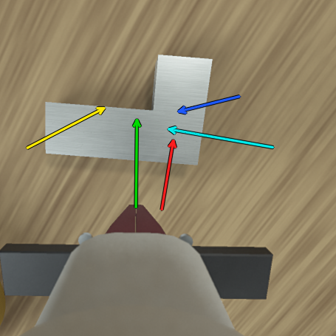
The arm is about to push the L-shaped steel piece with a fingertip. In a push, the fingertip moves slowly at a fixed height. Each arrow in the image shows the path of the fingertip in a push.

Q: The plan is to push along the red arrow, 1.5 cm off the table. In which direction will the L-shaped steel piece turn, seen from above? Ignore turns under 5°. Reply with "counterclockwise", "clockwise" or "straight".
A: counterclockwise
